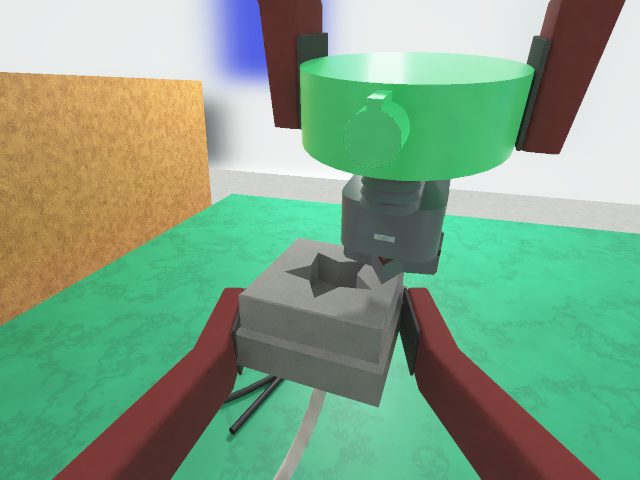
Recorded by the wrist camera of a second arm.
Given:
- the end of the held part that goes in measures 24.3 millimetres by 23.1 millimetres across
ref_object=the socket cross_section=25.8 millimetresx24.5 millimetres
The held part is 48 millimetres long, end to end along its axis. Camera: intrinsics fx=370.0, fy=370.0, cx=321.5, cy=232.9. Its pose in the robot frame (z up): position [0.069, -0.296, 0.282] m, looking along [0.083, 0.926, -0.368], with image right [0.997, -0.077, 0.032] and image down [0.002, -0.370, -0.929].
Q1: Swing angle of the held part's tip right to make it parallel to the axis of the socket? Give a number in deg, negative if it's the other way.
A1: 0

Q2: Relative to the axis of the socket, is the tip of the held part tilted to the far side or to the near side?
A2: far side

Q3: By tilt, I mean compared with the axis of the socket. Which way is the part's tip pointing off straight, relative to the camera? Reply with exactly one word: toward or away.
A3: away

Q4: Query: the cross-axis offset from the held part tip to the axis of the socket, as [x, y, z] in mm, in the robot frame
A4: [-15.5, 5.1, 0.0]

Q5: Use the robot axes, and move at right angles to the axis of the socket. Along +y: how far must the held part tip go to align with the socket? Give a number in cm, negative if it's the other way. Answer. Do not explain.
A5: 0.51

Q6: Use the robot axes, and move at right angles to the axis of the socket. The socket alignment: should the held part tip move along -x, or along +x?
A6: -x

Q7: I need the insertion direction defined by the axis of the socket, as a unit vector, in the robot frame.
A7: [0.01, 0.04, -1.00]

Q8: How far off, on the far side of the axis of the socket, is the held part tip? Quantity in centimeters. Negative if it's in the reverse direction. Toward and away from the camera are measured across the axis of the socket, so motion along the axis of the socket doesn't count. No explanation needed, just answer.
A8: -0.18

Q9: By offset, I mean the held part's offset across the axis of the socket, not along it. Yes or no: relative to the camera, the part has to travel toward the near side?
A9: No

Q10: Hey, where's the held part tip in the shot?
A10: [390, 258]

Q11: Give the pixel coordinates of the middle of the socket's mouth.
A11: [331, 273]

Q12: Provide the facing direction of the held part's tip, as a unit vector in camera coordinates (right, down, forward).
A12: [0.00, 0.86, 0.51]

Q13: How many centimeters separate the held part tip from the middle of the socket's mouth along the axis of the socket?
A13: 0.73 cm

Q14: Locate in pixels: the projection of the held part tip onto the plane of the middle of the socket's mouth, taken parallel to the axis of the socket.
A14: [388, 281]

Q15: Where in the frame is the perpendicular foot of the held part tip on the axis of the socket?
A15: [331, 250]

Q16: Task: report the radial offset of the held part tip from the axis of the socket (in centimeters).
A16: 1.63

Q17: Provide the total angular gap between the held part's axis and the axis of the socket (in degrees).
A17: 7
